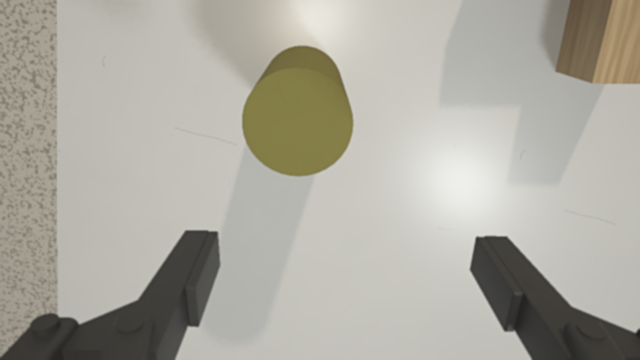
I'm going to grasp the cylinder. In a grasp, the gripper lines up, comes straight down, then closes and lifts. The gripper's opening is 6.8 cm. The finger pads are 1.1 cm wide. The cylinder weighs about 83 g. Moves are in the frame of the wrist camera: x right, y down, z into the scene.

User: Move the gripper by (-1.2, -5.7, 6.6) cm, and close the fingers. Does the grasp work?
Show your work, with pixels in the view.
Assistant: Open fingertips: (226, 87) and (388, 91)
Their height above the table: 4.1 cm
Way in: clear.
The fingers overlap it by 3.1 cm from their tips.
Width at the pads: 3.9 cm
Once gripped, the pads press on it about 5° from head-on.
Weight: about 83 g
Center of mass: (300, 102), 0.7 cm horizontally from the middle of where it's gripped
The pads can hold that.
Answer: Yes.

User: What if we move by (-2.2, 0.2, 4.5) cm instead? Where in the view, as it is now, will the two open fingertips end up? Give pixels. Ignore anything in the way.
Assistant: (187, 235) and (371, 238)

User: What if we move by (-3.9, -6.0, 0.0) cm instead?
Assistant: (73, 24) and (327, 32)

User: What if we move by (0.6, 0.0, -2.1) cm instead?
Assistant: (223, 263) and (530, 268)
